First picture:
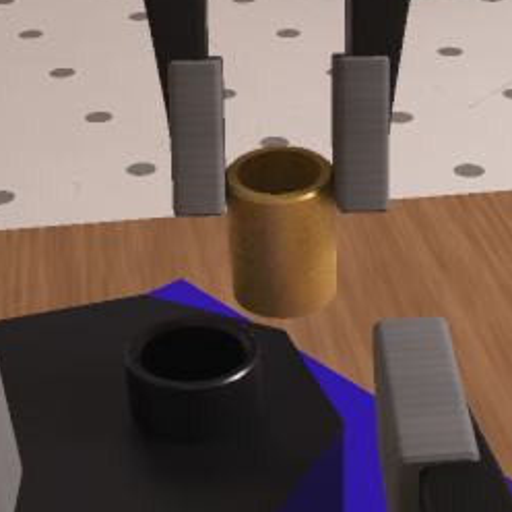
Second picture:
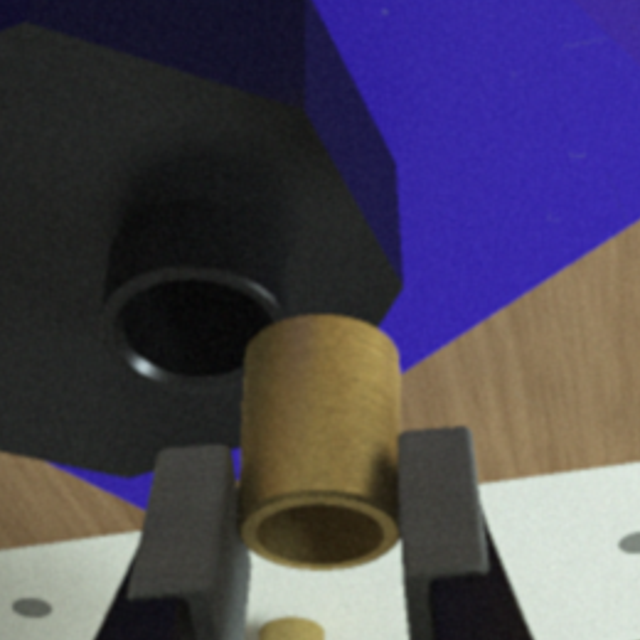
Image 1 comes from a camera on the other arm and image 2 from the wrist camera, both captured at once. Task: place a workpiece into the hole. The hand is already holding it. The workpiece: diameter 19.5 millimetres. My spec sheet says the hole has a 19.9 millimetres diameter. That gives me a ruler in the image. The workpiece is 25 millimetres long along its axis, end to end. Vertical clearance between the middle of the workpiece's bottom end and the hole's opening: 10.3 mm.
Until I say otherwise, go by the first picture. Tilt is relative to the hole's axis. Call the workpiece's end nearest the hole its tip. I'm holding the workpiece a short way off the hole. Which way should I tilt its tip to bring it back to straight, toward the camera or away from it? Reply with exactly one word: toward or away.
toward
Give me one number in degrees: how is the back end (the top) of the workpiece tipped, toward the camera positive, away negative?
+5°
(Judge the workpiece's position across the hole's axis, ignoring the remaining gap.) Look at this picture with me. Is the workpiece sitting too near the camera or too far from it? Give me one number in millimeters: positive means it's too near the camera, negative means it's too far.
-4 mm
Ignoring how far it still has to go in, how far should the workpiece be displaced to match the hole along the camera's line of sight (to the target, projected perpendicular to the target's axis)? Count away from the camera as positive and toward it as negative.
-4 mm
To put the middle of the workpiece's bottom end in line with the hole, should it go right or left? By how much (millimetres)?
left, 18 mm
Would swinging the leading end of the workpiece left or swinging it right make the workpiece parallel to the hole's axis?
left
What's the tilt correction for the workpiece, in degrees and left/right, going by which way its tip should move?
2° left
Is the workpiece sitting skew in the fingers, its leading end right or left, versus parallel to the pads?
right
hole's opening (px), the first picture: [192, 349]
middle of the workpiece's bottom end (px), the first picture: [284, 287]
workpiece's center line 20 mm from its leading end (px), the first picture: [280, 195]
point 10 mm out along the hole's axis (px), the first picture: [189, 303]
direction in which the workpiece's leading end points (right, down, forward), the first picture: [0.06, 0.80, 0.60]
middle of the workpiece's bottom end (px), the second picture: [322, 361]
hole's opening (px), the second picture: [195, 335]
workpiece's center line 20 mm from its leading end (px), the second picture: [320, 498]
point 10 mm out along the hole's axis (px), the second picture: [191, 393]
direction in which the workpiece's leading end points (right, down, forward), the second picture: [-0.01, -0.84, 0.55]
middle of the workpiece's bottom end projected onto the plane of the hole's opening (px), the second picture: [321, 302]
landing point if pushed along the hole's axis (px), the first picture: [285, 333]
